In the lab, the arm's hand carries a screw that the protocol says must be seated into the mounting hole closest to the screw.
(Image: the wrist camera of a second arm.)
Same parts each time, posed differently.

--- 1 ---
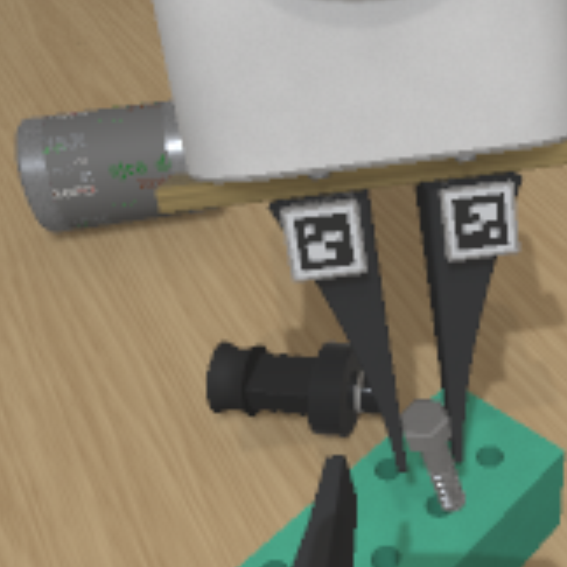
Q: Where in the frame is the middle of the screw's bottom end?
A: (453,501)

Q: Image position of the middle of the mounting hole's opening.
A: (440,505)

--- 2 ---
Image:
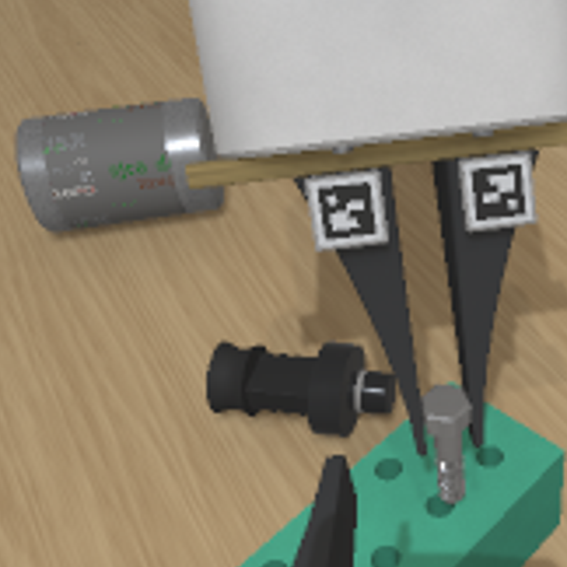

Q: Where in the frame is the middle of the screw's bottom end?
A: (452,493)

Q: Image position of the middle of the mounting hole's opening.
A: (440,505)

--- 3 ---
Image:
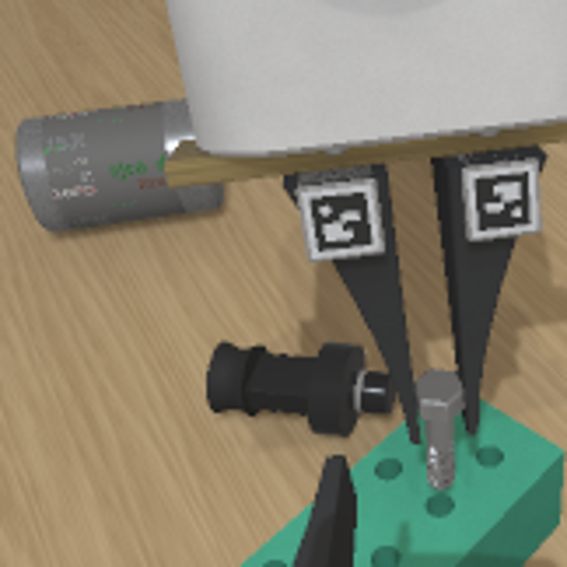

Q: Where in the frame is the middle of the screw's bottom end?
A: (441,479)

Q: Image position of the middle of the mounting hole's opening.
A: (440,505)

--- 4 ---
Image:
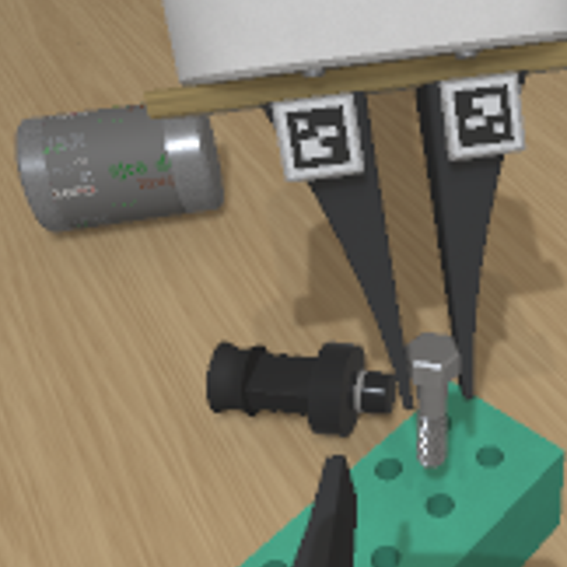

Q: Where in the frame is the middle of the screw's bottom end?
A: (431,457)

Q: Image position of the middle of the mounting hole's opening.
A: (440,505)
